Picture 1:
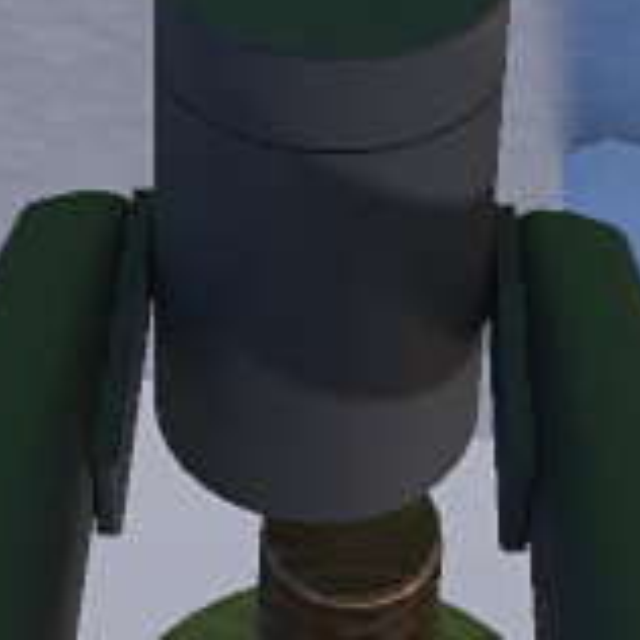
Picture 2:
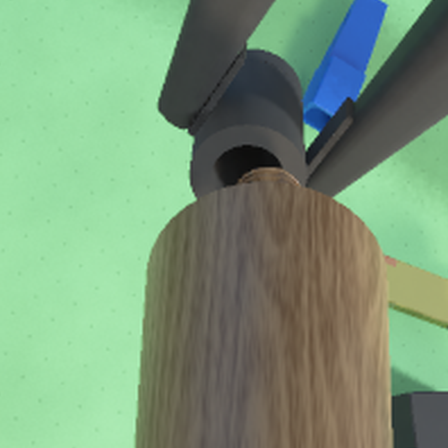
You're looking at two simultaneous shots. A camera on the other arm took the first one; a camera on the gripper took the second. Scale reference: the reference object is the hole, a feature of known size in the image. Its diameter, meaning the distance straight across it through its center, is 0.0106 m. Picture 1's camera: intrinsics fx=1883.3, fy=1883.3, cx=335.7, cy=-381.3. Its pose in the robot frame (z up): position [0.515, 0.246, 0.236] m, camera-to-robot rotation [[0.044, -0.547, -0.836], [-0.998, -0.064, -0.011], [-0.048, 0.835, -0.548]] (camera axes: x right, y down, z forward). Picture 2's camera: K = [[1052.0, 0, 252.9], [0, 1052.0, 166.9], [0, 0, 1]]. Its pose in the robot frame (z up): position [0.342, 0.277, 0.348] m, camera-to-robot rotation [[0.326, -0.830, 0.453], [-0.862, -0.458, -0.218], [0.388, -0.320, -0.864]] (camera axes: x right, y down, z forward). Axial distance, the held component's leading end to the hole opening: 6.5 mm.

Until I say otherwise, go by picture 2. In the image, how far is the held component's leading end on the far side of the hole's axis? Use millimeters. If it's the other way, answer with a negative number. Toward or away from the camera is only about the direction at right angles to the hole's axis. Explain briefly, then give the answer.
Picture 2: tip at [268, 195], hole at [247, 176]
Picture 1: tip at [351, 522], hole at [316, 391]
Let g be the gap along the axis, d the offset away from picture 2's camera, and s the offset to the right in picture 2
s ≈ 3.0 mm
In picture 2 it looks 2.5 mm out along the axis: 0.51 g + 0.86 d - 0.02 s = 2.5
In picture 1 it looks 6.3 mm out along the axis: 0.72 g - 0.6 d + 0.33 s = 6.3
Solving: g = 6.6 mm, d = -0.9 mm
Answer: -0.9
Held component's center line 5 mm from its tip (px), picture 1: [348, 591]
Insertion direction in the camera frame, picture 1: [0.03, -0.93, -0.36]
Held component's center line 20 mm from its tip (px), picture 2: [266, 281]
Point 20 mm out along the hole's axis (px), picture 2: [244, 256]
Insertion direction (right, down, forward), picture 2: [0.02, -0.50, 0.86]
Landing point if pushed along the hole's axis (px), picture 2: [268, 171]
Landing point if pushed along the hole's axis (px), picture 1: [356, 426]
